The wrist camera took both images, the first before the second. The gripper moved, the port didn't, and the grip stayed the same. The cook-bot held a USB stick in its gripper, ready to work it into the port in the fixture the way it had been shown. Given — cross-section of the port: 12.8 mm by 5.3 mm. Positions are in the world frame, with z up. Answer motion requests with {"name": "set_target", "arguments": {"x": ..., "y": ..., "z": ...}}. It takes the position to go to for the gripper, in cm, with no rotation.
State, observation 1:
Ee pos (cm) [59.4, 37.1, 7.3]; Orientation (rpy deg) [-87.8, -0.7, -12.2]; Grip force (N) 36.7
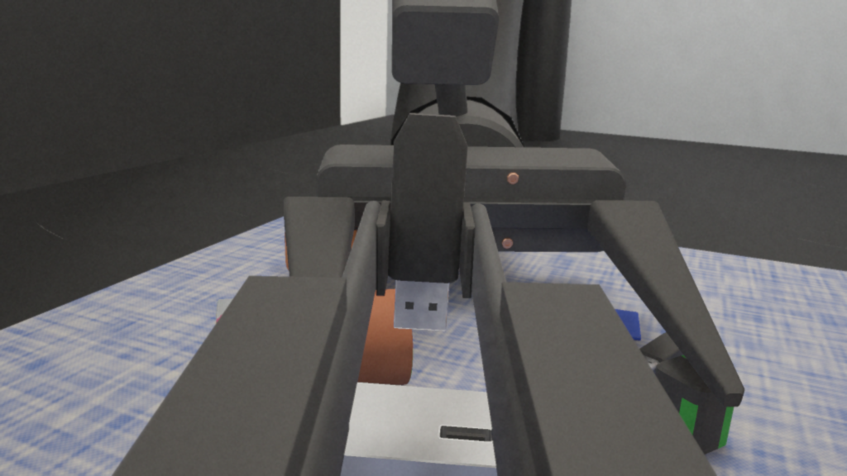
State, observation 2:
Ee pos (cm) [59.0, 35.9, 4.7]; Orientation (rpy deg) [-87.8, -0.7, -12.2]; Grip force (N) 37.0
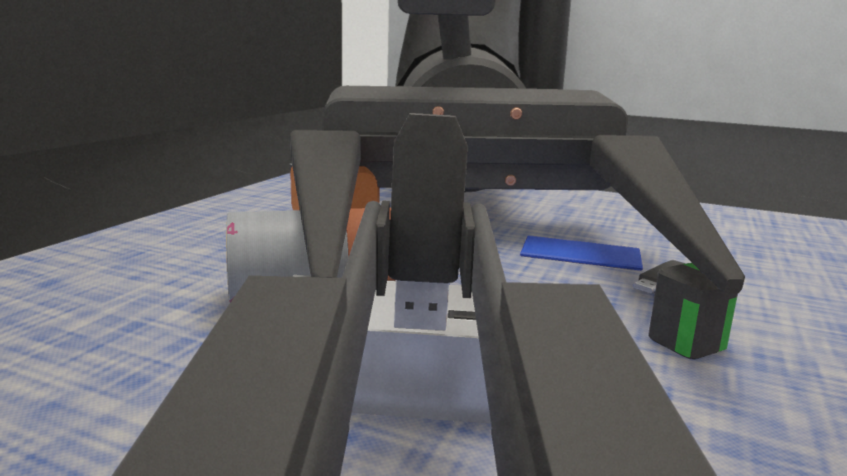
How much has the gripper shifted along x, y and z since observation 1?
[-0.4, -1.2, -2.6]
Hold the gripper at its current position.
{"name": "set_target", "arguments": {"x": 59.0, "y": 35.9, "z": 4.7}}
